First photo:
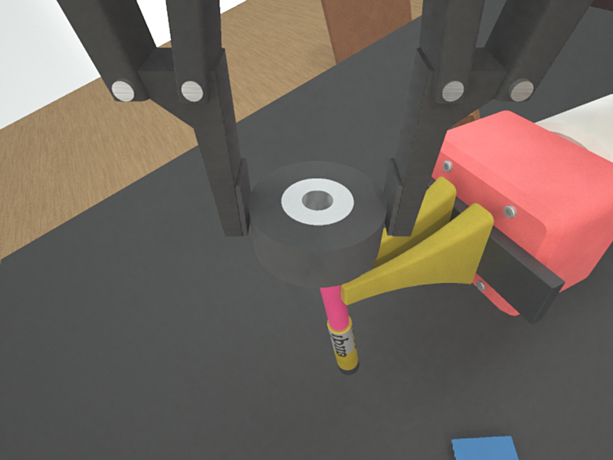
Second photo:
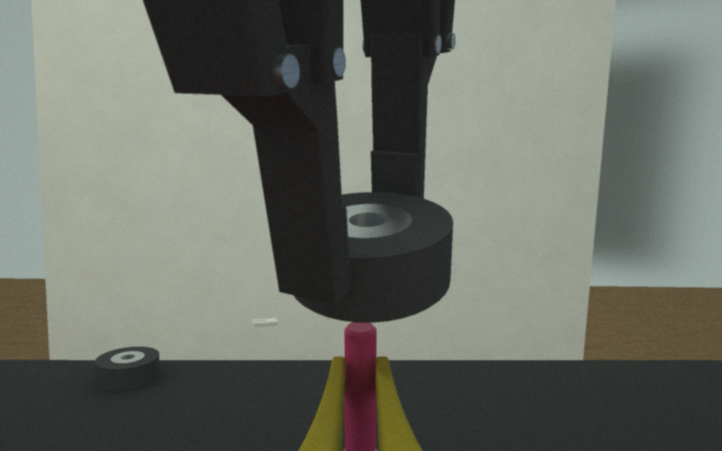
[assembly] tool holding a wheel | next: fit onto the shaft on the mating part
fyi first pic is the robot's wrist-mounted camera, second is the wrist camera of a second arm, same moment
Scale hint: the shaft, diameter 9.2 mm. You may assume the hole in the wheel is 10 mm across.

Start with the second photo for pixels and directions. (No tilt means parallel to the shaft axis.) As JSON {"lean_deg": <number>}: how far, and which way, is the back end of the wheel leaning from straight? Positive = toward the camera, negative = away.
{"lean_deg": 10}

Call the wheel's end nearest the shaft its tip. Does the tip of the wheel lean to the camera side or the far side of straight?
It leans to the far side, by 10°.

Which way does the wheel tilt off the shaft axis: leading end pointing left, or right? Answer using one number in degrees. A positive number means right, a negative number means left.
2

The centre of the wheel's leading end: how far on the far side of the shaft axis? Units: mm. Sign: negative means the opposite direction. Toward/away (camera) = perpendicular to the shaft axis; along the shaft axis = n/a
0.8

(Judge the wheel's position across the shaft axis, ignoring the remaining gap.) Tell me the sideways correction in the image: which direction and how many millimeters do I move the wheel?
Left, 2.5 mm

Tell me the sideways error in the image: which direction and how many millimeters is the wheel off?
Right, 2.5 mm
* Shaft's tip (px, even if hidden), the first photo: (327, 266)
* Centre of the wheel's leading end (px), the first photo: (316, 238)
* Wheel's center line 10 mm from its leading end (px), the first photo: (317, 217)
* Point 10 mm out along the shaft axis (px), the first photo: (323, 249)
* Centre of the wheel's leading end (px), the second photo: (369, 278)
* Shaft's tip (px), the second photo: (360, 326)
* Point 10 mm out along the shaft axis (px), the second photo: (360, 292)
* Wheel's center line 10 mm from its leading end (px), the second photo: (368, 245)
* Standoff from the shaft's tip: 13.9 mm
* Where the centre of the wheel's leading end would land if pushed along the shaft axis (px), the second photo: (369, 325)
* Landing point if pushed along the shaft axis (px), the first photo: (322, 263)

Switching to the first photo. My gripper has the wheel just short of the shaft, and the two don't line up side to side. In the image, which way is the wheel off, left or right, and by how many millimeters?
Left, 1.5 mm

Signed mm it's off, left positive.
1.5 mm
